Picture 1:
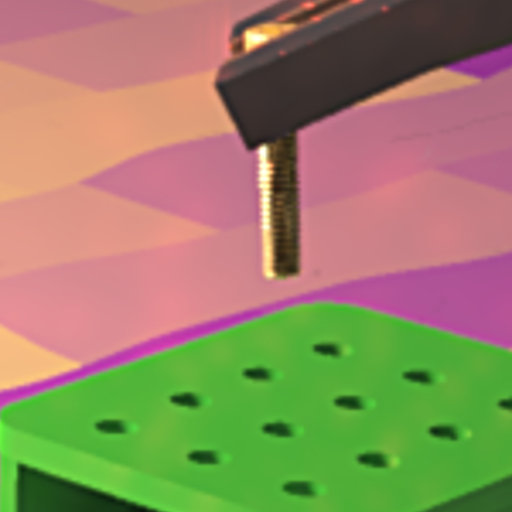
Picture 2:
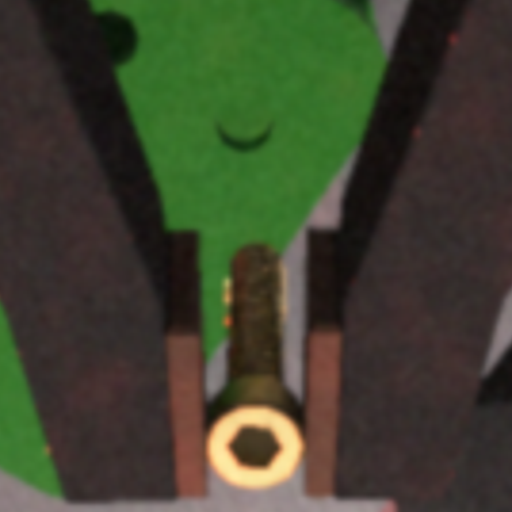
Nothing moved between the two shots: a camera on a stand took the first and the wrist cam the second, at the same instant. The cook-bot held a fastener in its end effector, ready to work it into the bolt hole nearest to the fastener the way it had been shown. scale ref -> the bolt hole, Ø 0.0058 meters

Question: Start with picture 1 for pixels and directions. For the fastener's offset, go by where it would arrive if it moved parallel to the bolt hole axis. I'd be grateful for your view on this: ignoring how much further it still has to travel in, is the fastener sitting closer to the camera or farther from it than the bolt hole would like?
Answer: closer
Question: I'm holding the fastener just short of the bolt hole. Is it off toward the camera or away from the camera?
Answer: It's off toward the camera.
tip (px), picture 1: [282, 274]
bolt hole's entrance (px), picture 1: [304, 488]
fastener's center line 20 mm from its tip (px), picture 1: [278, 123]
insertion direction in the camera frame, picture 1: [-0.01, 0.94, 0.35]
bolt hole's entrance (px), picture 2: [244, 124]
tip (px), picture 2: [256, 265]
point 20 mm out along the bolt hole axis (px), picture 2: [243, 184]
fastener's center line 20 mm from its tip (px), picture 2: [255, 371]
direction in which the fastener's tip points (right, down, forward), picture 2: [0.01, -0.55, 0.83]
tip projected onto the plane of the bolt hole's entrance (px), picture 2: [255, 167]
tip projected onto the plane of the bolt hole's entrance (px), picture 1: [268, 488]
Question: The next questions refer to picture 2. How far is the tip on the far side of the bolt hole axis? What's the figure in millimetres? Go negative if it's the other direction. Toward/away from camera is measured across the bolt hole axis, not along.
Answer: 4.5
